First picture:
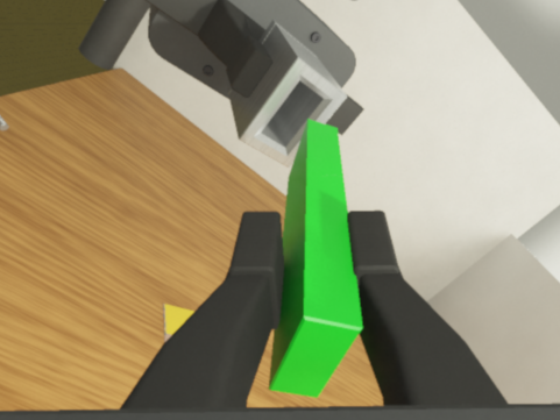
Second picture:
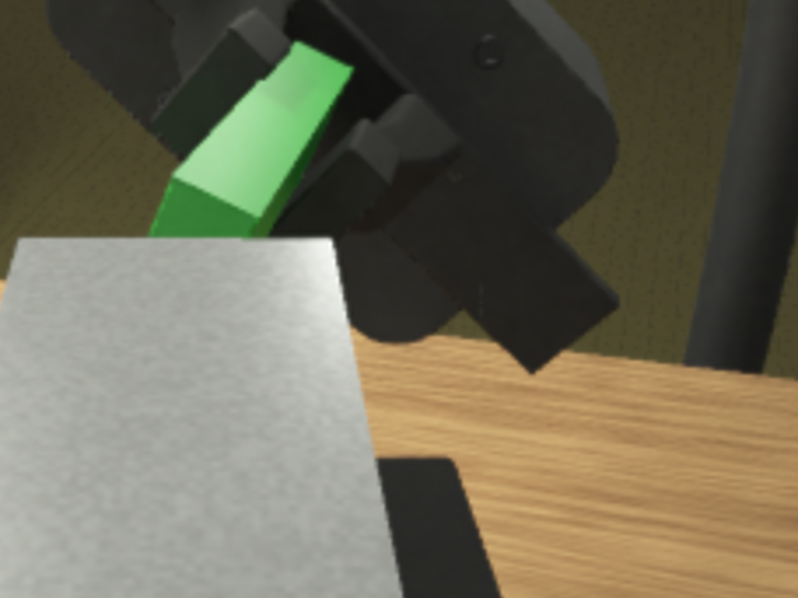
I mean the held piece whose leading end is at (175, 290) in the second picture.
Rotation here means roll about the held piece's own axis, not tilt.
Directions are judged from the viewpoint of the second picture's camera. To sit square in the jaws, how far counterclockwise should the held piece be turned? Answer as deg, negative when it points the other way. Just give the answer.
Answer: -19

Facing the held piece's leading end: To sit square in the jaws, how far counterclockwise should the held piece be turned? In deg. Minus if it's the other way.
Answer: -19

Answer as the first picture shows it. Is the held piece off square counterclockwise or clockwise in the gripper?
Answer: clockwise

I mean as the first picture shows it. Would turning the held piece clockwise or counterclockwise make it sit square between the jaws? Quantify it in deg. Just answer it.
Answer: counterclockwise, 19 degrees
